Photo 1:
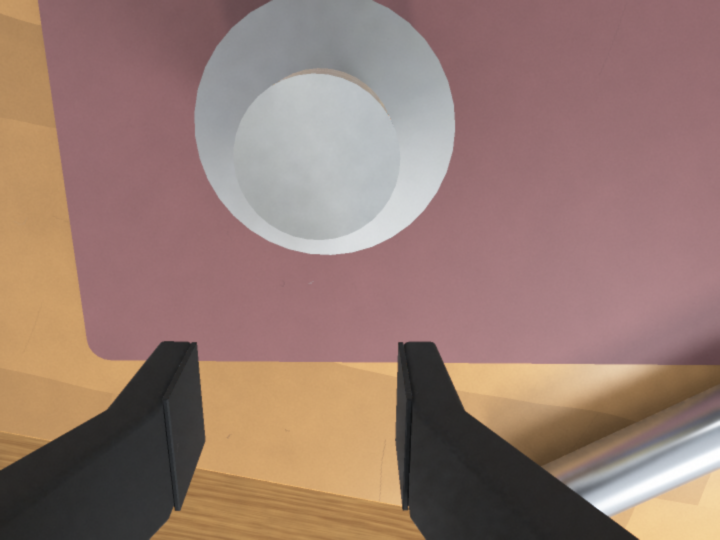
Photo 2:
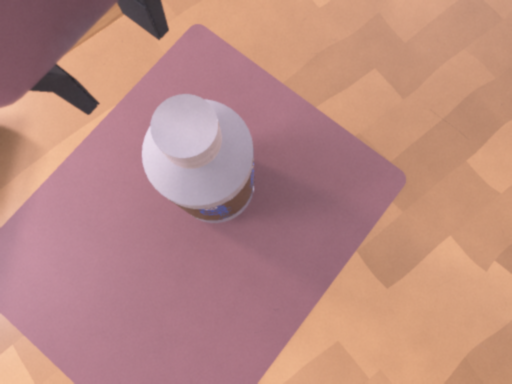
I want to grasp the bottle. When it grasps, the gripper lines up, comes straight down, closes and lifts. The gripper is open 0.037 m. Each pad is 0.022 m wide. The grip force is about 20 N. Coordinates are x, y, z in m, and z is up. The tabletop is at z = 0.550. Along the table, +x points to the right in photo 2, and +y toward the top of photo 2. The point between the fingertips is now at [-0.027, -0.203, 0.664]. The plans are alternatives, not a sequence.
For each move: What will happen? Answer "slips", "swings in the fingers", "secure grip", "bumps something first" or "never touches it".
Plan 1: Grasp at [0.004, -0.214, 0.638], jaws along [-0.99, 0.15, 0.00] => bumps something first
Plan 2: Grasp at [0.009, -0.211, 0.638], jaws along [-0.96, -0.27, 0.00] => bumps something first
